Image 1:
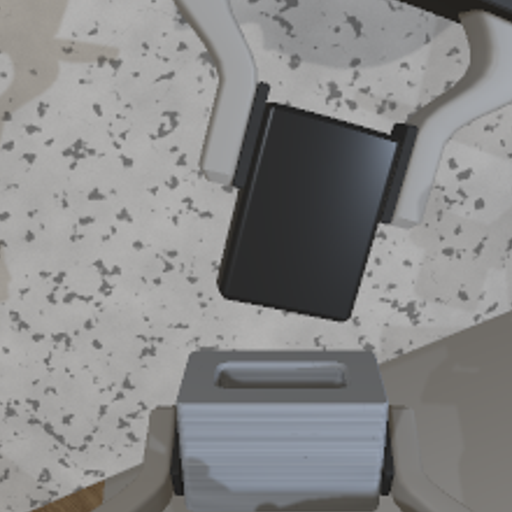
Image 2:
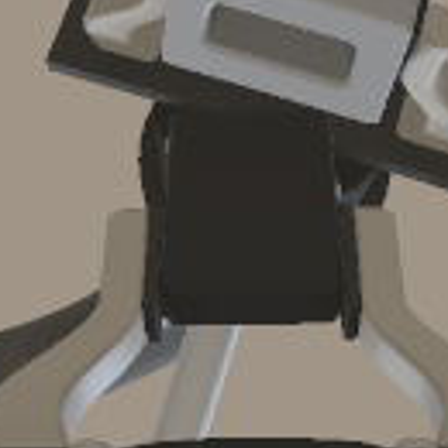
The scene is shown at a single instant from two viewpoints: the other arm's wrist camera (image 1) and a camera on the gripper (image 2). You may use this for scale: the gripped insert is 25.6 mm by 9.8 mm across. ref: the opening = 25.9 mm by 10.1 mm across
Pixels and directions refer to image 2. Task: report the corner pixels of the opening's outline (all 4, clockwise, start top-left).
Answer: [210, 4], [358, 48], [345, 87], [203, 45]
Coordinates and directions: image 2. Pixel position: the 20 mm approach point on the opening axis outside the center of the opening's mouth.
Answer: [248, 130]
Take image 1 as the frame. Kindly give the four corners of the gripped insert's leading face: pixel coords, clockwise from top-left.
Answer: [220, 288], [333, 311], [343, 323], [224, 299]
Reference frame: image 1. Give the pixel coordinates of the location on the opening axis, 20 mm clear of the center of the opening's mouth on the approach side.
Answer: [282, 281]
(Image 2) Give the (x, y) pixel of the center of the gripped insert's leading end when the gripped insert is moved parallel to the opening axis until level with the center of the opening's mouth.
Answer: [275, 60]
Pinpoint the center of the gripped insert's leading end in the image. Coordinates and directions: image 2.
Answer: [250, 127]
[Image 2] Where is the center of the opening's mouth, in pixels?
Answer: [279, 46]
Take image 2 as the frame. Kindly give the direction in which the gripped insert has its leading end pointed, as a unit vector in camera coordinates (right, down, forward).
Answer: [-0.01, -0.78, 0.63]
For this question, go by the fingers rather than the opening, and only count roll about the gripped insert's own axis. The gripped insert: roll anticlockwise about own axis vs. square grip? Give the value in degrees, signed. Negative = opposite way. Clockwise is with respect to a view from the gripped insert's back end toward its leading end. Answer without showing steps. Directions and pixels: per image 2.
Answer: 0
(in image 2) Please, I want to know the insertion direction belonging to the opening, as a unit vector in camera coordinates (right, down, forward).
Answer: [0.26, -0.79, 0.56]
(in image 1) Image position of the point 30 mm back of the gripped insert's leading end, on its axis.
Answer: [323, 152]
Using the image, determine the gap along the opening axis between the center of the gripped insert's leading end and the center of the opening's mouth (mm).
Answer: 16 mm
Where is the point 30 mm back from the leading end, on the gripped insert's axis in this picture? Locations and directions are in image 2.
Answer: [251, 273]
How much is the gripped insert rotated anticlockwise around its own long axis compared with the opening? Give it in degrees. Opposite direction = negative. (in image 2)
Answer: 9
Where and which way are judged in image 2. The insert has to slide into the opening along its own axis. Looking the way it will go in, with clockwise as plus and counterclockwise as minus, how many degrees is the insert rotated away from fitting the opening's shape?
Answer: -9°
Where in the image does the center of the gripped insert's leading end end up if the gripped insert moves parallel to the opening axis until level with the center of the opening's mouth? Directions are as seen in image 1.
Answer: [281, 382]
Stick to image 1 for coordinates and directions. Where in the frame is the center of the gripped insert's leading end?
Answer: [281, 305]
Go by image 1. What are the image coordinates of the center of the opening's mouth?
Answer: [282, 374]
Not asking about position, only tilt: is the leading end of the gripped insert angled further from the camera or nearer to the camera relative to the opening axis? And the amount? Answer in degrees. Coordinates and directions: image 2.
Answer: further, 7 degrees
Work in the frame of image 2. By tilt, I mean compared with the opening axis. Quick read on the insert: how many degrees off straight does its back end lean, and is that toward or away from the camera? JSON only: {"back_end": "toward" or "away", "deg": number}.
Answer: {"back_end": "toward", "deg": 7}
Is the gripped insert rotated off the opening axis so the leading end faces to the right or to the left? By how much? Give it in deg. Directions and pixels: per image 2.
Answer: left, 14 degrees
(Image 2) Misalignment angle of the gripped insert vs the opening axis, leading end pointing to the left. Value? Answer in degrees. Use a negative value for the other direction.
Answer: 14
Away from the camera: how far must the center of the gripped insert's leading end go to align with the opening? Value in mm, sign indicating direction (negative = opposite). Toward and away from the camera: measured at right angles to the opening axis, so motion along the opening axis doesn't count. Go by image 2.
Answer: -3
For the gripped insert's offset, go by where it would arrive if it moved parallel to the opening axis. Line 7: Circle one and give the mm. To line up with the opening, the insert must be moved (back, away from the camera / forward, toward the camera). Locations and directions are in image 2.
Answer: Forward, toward the camera, 3 mm
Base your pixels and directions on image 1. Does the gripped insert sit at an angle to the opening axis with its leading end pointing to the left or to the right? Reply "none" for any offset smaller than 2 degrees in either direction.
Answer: left
